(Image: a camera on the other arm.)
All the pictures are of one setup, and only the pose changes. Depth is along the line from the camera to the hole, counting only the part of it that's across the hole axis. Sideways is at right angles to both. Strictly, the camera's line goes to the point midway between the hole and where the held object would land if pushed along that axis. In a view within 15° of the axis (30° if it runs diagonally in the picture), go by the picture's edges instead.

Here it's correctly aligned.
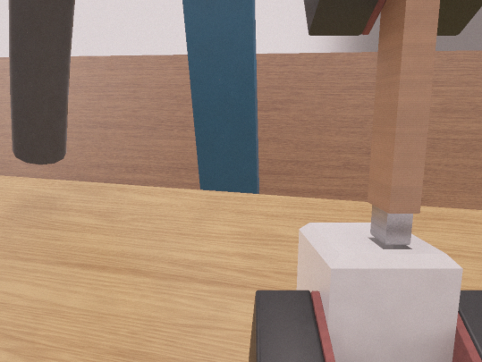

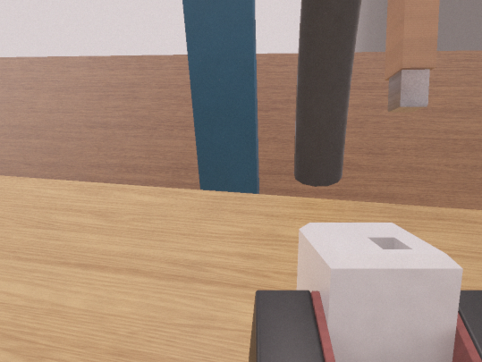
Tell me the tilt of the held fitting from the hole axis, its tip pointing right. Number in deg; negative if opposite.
+2

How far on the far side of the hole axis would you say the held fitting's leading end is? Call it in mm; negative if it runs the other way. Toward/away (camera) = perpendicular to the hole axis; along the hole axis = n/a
+0.9

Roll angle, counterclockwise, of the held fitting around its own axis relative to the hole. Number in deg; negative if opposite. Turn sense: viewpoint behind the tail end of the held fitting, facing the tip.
-6

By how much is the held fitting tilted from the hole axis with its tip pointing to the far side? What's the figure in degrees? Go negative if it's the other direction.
-6
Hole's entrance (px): (389, 243)
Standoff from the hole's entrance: 23.2 mm

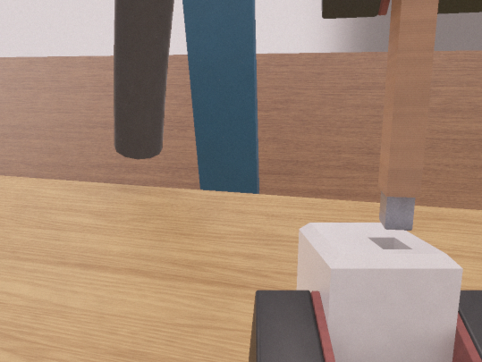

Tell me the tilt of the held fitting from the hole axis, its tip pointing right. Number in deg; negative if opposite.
0

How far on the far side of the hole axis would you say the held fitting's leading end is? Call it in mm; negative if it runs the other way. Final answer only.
-1.8

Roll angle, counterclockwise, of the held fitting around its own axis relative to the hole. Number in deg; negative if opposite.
-13

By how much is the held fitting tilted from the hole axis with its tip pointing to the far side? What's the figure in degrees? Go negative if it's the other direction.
0
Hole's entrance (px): (389, 243)
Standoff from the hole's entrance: 3.7 mm
